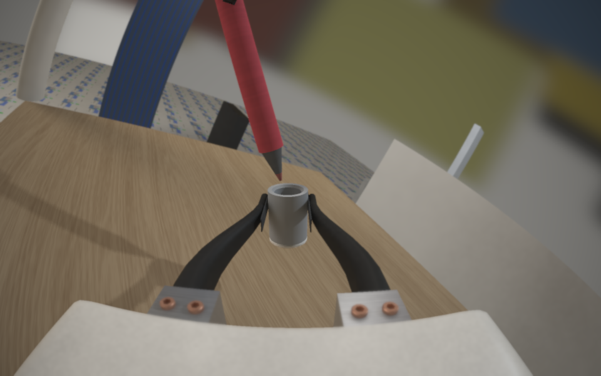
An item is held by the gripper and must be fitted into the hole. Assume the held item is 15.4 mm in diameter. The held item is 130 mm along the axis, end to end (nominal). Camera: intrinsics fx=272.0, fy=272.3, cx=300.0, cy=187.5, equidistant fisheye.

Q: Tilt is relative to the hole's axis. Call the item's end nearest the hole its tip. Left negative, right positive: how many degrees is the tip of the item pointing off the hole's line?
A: 15.2°
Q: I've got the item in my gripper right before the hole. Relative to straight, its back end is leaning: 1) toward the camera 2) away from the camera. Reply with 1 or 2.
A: 1
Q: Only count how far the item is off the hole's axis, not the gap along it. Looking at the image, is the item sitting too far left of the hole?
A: Yes
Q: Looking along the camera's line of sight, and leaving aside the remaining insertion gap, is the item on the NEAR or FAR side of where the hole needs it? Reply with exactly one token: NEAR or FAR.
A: FAR
